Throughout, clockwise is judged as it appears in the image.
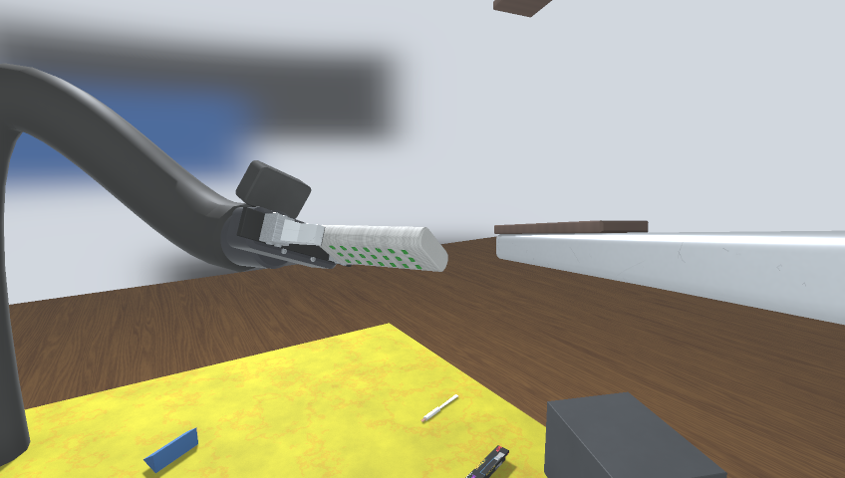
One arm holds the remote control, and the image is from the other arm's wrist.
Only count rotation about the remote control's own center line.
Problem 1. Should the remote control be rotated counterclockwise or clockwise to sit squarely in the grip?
Counterclockwise
